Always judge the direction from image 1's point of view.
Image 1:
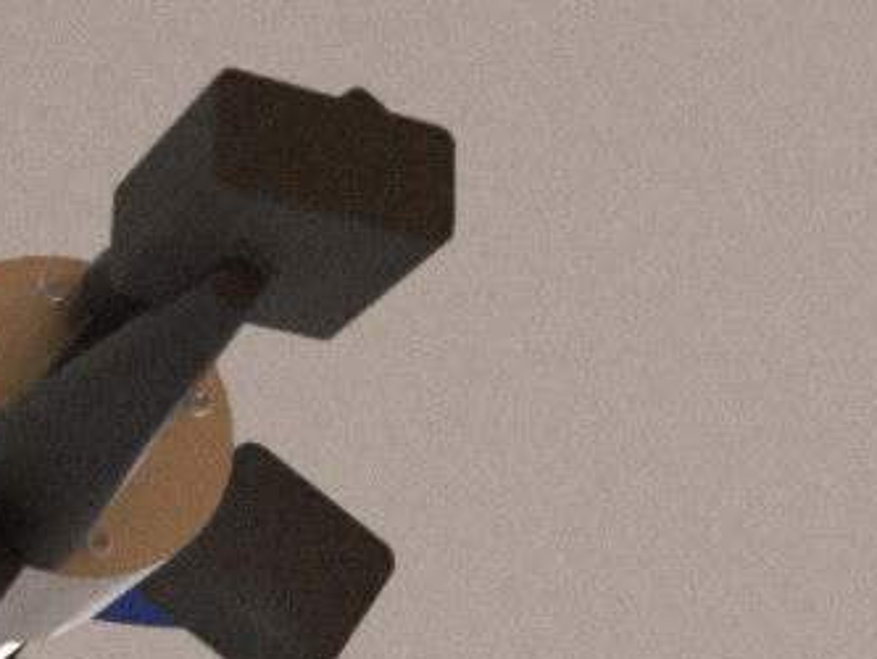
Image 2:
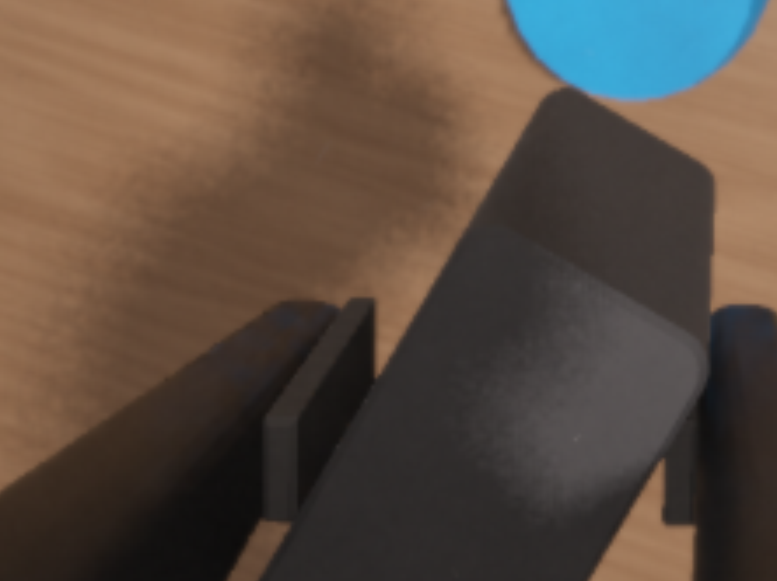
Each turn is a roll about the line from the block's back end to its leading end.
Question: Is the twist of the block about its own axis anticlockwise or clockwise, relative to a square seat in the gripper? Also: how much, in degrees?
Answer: 30° anticlockwise
